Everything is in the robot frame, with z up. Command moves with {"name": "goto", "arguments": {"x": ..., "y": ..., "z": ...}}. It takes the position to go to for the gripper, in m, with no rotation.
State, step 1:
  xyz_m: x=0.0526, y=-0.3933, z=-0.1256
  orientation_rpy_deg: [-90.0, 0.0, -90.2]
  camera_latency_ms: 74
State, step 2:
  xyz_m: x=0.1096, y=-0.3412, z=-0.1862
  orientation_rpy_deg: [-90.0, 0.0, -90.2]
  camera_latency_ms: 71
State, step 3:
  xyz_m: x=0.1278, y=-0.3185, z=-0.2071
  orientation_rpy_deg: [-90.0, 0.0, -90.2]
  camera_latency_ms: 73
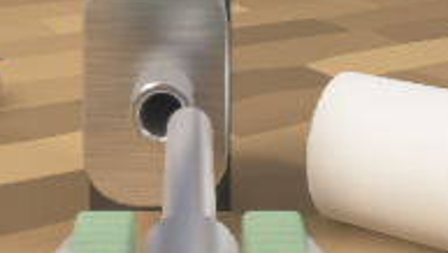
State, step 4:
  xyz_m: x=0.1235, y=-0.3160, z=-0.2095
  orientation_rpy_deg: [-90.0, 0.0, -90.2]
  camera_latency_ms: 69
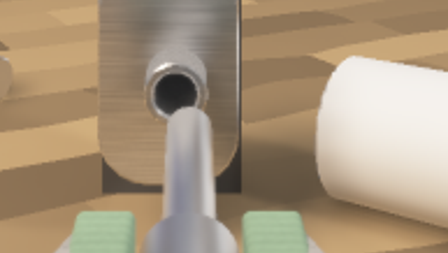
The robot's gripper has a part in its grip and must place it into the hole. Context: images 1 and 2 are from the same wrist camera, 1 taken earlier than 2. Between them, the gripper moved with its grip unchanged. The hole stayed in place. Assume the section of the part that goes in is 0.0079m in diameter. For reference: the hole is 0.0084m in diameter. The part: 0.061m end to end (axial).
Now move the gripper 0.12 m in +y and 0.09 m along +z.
{"name": "goto", "arguments": {"x": 0.1235, "y": -0.1960, "z": -0.1195}}
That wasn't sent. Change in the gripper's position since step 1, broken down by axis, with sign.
x=0.0709, y=0.0773, z=-0.0839
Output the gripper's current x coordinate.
0.1235
